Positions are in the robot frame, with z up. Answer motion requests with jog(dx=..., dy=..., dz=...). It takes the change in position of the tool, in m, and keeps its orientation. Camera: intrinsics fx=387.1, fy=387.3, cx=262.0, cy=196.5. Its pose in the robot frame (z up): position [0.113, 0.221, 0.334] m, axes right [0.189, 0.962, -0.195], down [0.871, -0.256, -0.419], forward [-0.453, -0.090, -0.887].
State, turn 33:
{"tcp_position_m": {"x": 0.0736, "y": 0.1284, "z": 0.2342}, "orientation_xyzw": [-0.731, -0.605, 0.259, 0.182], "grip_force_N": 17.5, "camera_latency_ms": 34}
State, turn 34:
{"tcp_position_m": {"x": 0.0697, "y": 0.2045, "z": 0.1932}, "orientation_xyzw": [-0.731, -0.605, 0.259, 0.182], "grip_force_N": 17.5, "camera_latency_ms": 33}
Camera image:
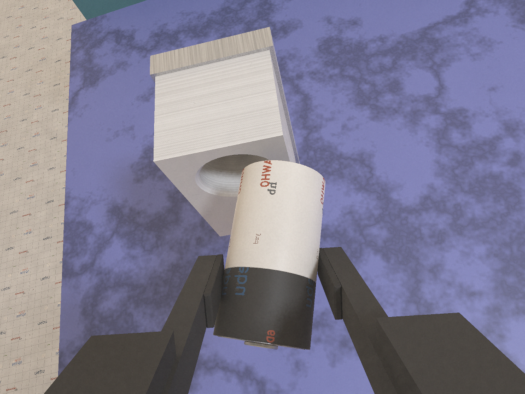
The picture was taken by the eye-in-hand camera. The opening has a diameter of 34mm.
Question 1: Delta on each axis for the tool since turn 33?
{"x": -0.0039, "y": 0.0761, "z": -0.0410}

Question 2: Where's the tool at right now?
{"x": 0.0697, "y": 0.2045, "z": 0.1932}

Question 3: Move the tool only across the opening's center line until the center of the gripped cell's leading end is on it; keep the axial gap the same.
jog(dx=-0.0018, dy=-0.0212, dz=-0.0147)
